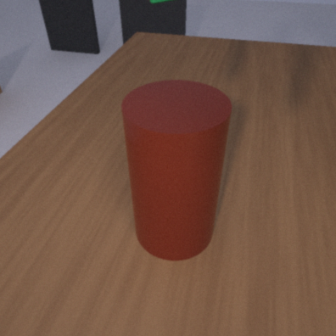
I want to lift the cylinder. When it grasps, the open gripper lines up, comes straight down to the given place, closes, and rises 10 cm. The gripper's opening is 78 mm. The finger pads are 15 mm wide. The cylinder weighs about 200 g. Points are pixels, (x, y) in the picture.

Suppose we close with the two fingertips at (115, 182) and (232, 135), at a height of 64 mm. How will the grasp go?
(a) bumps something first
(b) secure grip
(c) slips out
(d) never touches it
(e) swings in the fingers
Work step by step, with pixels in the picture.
Way in: clear.
The fingers overlap it by 32 mm from their tips.
Width at the pads: 53 mm
Once gripped, the pads press on it head-on.
Weight: about 200 g
Center of mass: (175, 175), 2 mm horizontally from the middle of where it's gripped
The pads can hold that.
Answer: b
